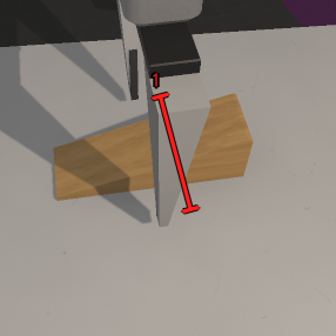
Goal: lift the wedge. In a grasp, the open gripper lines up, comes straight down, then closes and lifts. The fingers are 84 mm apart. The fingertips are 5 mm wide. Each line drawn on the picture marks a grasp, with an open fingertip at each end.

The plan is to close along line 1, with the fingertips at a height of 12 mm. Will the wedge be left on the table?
No.
